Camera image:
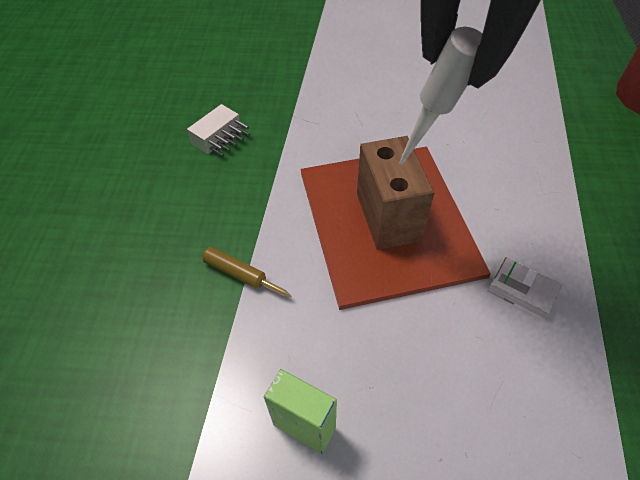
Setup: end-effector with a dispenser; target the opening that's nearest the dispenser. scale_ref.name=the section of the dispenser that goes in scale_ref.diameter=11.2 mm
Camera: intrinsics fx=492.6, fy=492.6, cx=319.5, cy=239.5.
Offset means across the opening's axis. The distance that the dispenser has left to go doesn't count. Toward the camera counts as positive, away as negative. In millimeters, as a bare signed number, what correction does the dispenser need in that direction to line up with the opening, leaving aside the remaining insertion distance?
-4.2
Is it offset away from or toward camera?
Toward
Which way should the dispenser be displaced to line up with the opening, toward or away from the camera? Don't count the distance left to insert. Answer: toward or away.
away
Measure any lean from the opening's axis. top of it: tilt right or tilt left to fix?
left
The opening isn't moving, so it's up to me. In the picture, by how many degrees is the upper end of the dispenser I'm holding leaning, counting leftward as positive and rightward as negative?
-13°
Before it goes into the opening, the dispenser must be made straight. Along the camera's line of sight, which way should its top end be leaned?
Away from the camera
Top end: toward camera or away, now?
toward
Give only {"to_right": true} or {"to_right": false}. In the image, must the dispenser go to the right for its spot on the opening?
{"to_right": true}
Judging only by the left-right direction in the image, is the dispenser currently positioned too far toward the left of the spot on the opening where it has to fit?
Yes
